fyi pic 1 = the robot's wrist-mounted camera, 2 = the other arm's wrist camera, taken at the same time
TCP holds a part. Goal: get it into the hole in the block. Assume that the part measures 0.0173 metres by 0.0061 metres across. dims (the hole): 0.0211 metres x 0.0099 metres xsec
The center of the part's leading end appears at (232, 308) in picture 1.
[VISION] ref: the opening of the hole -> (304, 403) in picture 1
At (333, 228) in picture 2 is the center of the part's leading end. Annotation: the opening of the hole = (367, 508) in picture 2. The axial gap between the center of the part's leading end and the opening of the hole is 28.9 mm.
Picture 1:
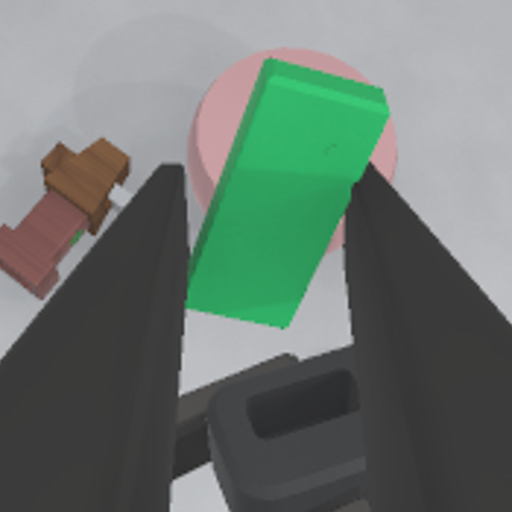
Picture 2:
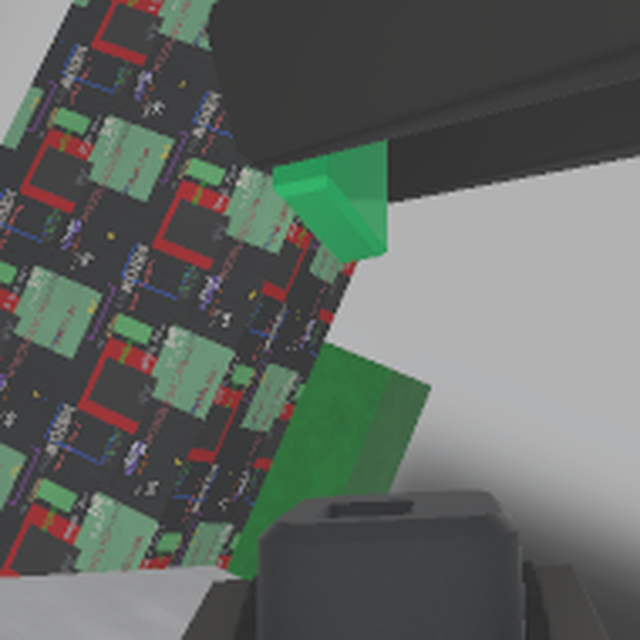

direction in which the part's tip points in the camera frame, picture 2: [0.05, 0.84, -0.54]
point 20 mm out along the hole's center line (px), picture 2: (363, 321)
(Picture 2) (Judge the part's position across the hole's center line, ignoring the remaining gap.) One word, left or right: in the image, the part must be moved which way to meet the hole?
right
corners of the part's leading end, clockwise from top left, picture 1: (182, 287), (281, 307), (283, 330), (182, 309)
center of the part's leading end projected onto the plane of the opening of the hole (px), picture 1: (238, 412)
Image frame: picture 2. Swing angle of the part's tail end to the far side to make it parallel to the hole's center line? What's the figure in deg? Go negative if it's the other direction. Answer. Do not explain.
-20
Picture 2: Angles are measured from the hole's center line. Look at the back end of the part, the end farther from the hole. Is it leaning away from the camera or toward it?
Away
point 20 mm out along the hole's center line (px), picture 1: (307, 334)
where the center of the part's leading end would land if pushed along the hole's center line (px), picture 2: (337, 518)
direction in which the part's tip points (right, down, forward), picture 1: [-0.31, 0.75, 0.58]
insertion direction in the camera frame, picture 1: [0.02, 0.71, 0.71]
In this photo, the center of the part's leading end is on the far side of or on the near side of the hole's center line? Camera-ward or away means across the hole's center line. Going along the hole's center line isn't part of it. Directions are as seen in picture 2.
near side
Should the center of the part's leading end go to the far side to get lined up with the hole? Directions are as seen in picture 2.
yes
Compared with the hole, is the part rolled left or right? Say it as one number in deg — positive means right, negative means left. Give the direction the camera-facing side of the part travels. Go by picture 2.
-18
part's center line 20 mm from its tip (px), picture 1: (274, 211)
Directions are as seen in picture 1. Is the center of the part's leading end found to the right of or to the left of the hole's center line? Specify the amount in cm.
1.2 cm left
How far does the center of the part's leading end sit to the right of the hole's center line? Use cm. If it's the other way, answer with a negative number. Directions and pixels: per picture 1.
-1.2
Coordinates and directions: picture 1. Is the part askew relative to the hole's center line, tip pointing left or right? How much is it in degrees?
19 deg left
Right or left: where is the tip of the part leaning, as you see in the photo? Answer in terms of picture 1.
left
